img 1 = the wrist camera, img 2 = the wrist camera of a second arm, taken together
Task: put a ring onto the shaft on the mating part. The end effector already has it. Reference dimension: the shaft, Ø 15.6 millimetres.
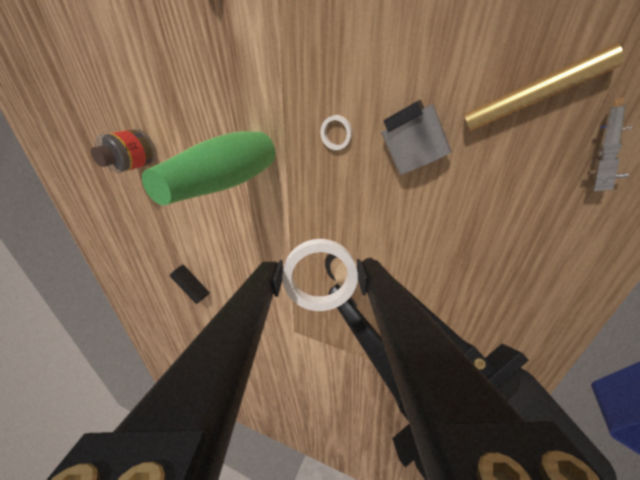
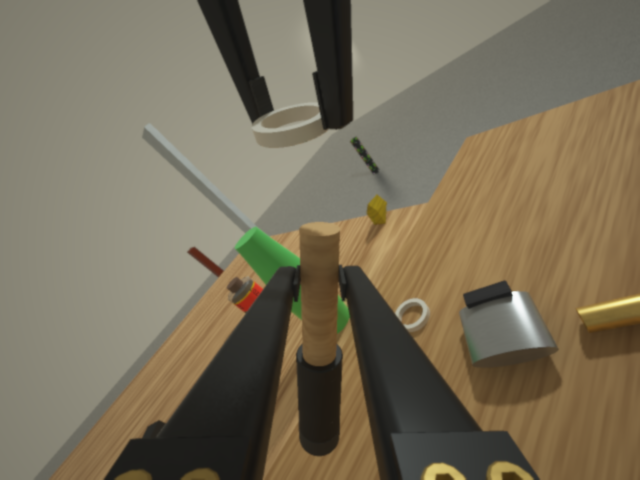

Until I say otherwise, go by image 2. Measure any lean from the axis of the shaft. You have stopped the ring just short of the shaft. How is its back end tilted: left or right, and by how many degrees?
Left, 12.7°
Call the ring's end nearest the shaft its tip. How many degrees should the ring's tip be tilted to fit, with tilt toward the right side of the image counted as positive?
-12.7°
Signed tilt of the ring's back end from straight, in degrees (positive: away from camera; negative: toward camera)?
-16.9°
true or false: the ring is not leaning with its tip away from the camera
false
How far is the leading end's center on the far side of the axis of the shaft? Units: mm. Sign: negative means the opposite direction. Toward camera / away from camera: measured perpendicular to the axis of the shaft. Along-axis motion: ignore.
13.8
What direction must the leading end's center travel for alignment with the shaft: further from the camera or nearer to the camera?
nearer
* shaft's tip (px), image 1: [349, 274]
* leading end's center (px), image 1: [319, 272]
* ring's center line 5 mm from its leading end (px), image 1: [320, 278]
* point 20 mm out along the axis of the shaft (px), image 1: [354, 278]
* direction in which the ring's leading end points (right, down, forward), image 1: [-0.05, -0.35, 0.94]
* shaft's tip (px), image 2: [319, 228]
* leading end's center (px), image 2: [294, 131]
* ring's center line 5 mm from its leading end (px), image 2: [290, 117]
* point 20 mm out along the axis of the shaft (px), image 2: [319, 175]
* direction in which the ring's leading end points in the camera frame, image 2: [0.19, 0.74, 0.64]
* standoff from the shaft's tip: 34.0 mm
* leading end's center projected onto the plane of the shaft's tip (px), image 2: [297, 217]
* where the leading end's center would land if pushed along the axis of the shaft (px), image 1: [319, 267]
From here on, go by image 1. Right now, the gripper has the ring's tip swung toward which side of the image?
Left
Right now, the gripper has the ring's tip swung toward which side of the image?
Left
